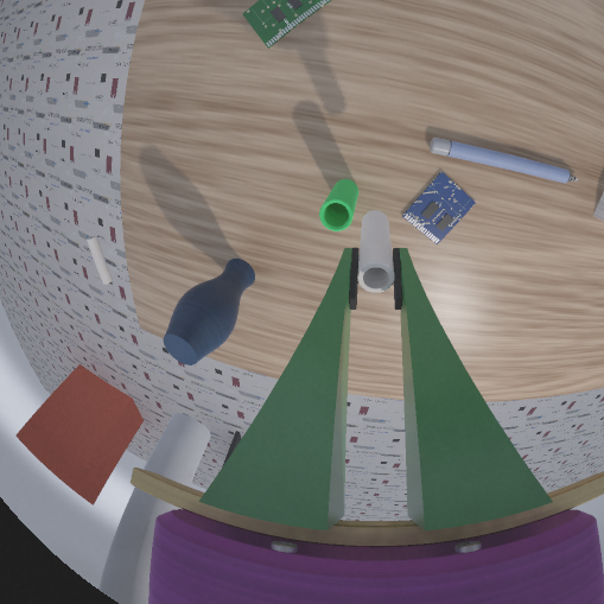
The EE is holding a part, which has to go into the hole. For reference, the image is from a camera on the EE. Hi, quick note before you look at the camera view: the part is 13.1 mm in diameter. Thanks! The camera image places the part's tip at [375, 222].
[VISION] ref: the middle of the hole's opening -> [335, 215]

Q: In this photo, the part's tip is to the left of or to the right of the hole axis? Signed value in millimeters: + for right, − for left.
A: 20
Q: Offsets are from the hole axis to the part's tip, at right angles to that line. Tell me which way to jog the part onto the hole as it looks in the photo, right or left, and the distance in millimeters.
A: Left, 20 millimeters
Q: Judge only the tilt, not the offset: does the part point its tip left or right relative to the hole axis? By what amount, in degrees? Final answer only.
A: left, 1°
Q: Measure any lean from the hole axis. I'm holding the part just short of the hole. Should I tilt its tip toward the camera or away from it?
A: Away from the camera.
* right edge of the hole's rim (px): [348, 218]
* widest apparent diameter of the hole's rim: 25 px
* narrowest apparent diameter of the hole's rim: 24 px
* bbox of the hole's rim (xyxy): [323, 203, 348, 227]
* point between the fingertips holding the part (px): [375, 253]
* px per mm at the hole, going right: 1.9
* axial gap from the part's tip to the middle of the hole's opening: 7 mm
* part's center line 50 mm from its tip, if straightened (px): [374, 270]
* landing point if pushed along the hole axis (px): [375, 218]
